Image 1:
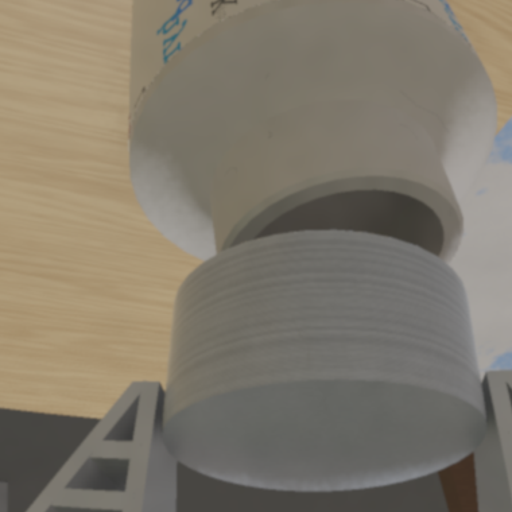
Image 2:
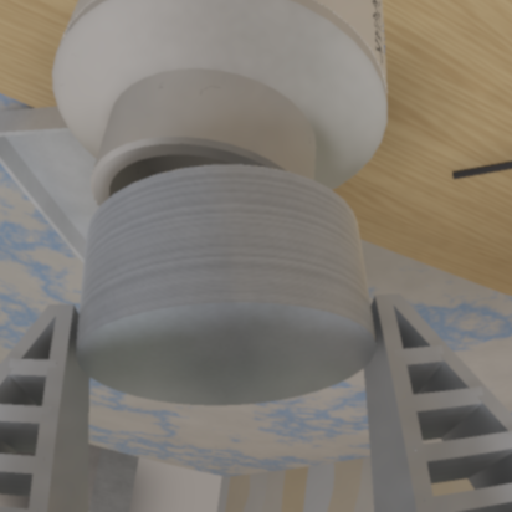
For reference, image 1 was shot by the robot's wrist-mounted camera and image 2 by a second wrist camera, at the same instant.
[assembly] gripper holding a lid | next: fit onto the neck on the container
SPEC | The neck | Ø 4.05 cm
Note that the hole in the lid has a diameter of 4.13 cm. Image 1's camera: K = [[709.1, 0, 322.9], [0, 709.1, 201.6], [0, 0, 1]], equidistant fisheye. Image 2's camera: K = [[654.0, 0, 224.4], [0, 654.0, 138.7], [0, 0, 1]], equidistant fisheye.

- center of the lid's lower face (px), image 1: [320, 317]
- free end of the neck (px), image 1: [344, 260]
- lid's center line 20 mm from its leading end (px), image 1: [324, 437]
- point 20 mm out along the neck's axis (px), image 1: [372, 368]
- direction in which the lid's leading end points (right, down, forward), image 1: [-0.03, -0.77, 0.63]
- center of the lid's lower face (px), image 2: [222, 245]
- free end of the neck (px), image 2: [198, 210]
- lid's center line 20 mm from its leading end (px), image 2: [226, 355]
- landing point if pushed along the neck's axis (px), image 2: [228, 205]
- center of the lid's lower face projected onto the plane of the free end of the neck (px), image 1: [311, 275]
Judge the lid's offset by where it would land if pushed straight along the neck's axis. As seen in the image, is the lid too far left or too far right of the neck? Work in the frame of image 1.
Too far left
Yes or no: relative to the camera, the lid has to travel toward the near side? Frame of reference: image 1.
Yes
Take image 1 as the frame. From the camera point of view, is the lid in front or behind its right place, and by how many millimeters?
Behind, 2 mm
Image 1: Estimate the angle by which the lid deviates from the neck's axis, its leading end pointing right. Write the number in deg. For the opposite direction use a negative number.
+9
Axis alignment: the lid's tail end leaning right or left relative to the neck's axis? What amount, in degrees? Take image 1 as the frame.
left, 9°
